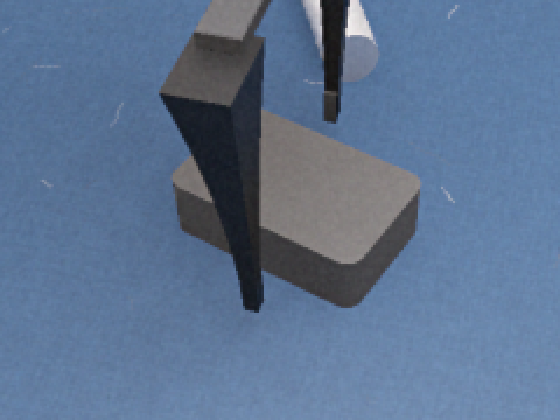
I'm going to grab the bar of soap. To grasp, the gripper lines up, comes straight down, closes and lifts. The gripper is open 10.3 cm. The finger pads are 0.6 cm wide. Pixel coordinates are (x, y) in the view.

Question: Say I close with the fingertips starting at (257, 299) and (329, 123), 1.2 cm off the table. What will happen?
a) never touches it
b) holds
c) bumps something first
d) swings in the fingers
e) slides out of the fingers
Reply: b
